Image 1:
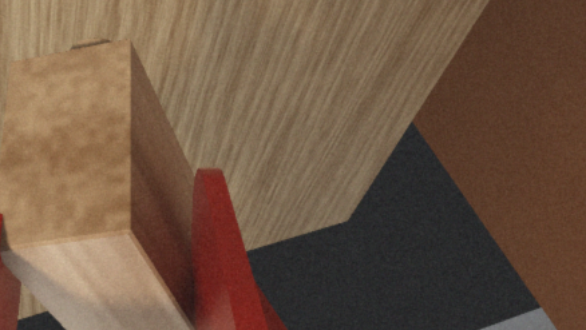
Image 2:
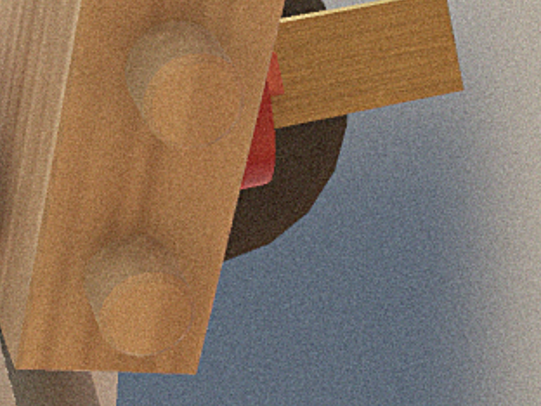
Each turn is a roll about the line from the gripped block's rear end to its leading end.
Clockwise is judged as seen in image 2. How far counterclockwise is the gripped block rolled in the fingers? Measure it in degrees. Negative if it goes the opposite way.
-18
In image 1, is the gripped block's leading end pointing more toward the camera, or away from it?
away
